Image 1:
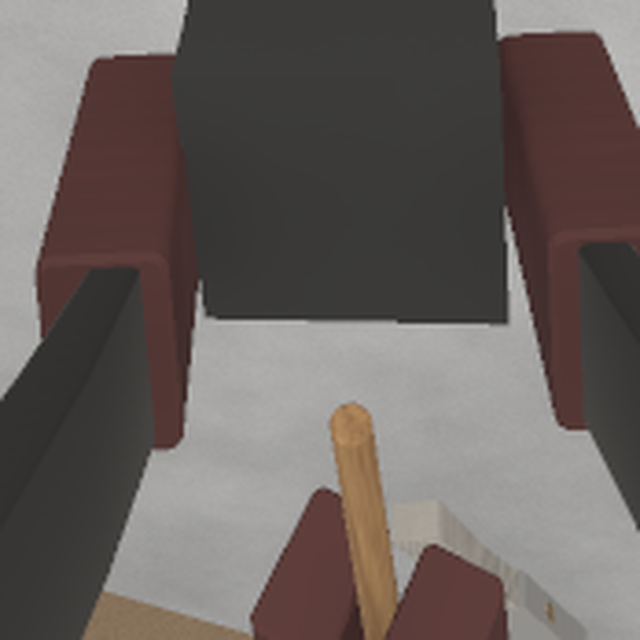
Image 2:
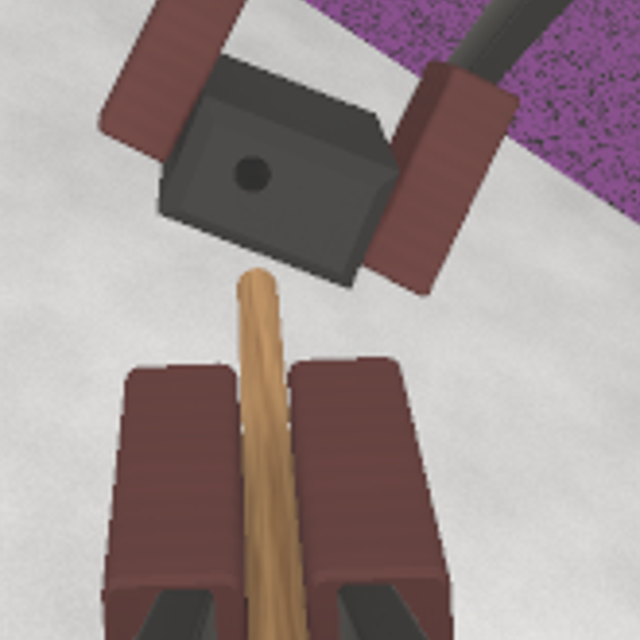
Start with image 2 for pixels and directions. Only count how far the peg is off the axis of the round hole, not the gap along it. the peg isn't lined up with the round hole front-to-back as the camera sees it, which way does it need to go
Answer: forward, toward the camera
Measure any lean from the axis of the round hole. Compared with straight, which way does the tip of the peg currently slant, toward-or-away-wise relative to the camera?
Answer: Toward the camera
